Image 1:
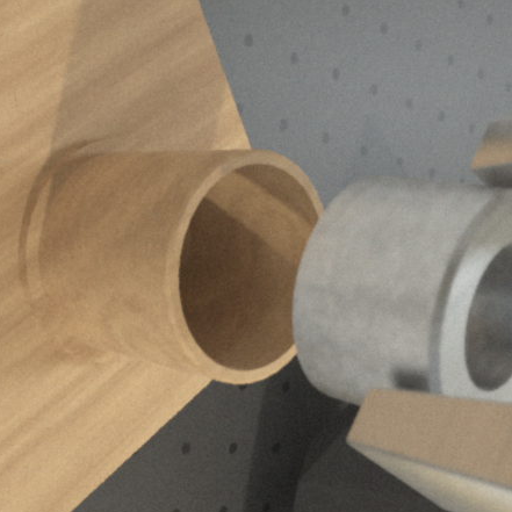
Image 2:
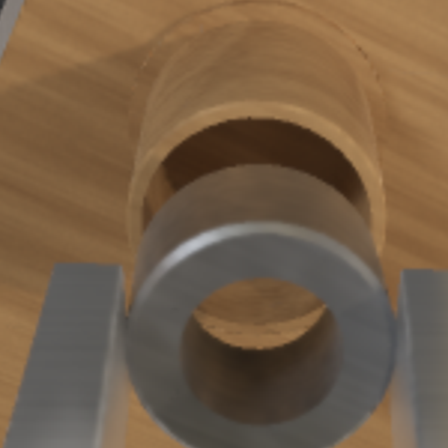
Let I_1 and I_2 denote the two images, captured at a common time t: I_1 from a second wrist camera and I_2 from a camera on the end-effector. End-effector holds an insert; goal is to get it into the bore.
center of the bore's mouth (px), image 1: [256, 268]
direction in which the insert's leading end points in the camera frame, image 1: [-0.65, -0.20, 0.73]
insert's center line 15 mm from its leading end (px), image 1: [493, 315]
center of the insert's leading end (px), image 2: [257, 282]
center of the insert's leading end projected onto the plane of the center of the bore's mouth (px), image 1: [261, 275]
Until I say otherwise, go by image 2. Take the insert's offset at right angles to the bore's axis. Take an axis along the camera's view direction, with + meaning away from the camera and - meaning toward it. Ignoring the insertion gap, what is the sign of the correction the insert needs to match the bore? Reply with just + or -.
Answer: +
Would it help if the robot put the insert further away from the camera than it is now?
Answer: Yes
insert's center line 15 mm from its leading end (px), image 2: [261, 348]
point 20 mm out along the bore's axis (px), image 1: [394, 285]
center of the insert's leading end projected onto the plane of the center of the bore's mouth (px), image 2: [258, 215]
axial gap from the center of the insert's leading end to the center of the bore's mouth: 1.54 cm
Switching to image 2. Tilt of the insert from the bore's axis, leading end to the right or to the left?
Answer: left
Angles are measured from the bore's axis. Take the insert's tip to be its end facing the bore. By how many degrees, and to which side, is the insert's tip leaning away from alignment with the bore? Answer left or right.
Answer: 1.6 degrees, left
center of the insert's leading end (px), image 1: [364, 288]
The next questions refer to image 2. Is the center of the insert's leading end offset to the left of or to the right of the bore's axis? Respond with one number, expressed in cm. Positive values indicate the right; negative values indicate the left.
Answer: 0.02
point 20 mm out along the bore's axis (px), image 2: [255, 316]
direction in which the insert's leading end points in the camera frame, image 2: [-0.05, -0.47, 0.88]
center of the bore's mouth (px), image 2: [256, 225]
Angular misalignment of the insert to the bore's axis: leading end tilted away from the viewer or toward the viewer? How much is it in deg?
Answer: away, 5.2°
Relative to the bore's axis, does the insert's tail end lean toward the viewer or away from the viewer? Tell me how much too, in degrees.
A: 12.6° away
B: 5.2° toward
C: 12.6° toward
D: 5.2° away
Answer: B
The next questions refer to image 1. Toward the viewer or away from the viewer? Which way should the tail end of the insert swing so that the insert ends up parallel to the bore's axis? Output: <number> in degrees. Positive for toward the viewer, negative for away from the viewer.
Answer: 3.9
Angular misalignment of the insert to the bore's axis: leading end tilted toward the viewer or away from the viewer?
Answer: toward
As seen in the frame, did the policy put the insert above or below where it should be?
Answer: Below
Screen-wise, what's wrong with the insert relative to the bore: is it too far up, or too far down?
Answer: It's too far down on the screen.
